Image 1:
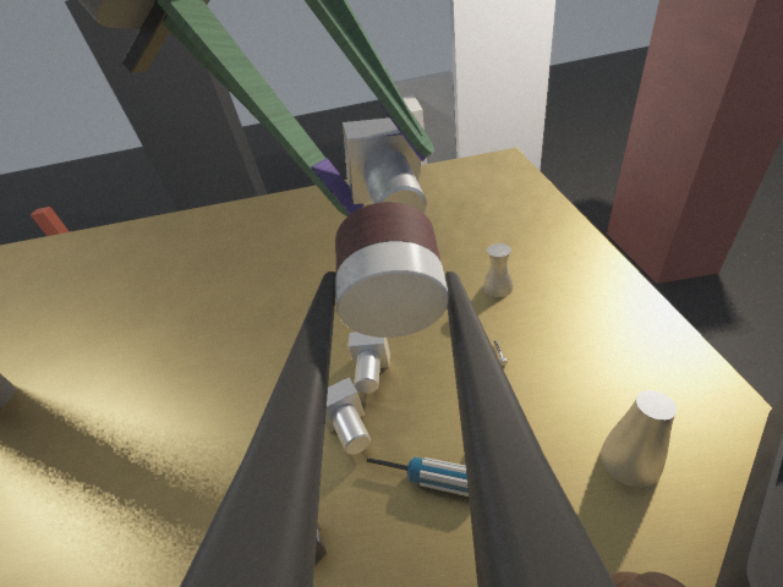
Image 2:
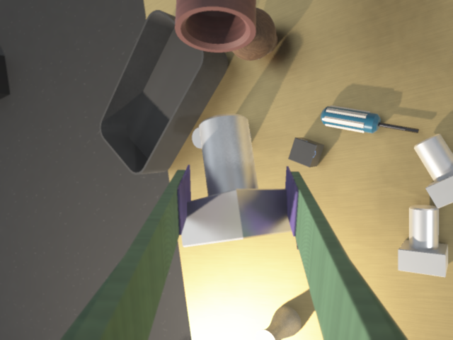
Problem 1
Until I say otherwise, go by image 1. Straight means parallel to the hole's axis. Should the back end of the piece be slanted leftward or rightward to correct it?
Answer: It should be slanted rightward.
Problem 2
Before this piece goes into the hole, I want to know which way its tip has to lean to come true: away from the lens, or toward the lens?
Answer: Away from the lens
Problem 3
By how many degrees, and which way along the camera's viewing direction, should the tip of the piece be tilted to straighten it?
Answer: 5° away from the camera
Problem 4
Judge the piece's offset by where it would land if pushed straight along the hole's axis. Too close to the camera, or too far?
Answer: Too far.
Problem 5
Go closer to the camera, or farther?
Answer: Closer.
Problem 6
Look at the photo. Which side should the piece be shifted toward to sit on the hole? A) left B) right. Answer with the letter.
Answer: A
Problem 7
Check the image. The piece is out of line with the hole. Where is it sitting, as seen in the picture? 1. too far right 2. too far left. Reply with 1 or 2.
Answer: 1
